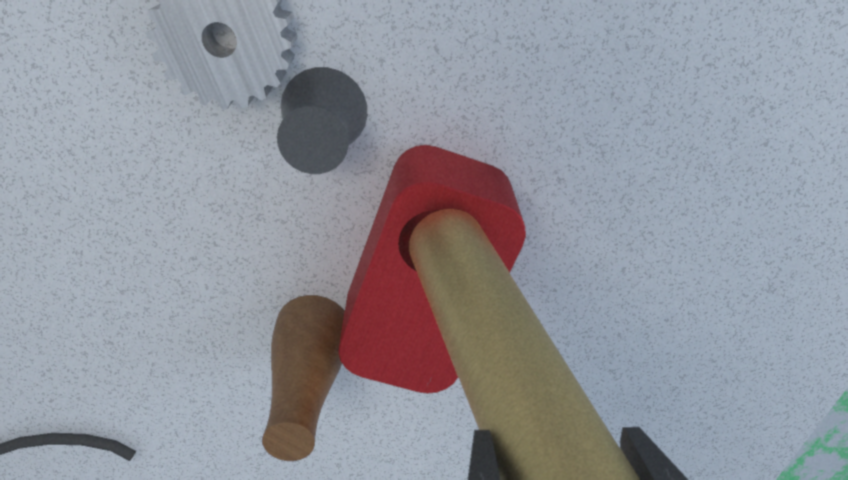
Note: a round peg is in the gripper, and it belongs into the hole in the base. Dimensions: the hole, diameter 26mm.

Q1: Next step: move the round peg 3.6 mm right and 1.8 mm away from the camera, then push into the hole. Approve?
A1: No. That move goes the wrong way. Tilt the round peg's back end 11° left, pivoting on its tip. Move the round peg 3.6 mm left and 1.8 mm away from the camera. Then slide it straight in.
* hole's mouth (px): (435, 243)
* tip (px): (446, 243)
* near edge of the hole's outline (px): (432, 210)
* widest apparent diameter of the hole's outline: 75 px
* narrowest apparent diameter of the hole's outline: 65 px
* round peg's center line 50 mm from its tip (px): (488, 327)
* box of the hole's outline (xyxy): [398, 210, 473, 275]
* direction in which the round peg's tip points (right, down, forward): [-0.20, -0.46, 0.87]
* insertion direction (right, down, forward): [-0.02, -0.48, 0.88]
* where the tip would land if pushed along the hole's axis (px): (445, 238)
